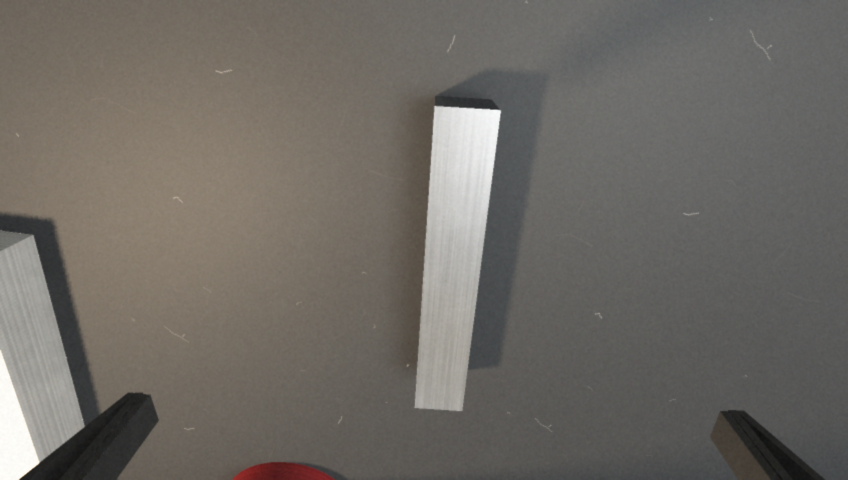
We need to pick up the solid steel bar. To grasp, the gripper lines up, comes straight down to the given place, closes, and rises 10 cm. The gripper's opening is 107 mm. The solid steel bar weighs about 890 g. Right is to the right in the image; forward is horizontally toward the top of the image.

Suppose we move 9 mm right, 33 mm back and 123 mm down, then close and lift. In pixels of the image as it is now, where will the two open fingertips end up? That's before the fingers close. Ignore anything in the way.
(340, 260) and (567, 265)

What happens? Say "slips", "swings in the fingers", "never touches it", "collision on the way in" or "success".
success
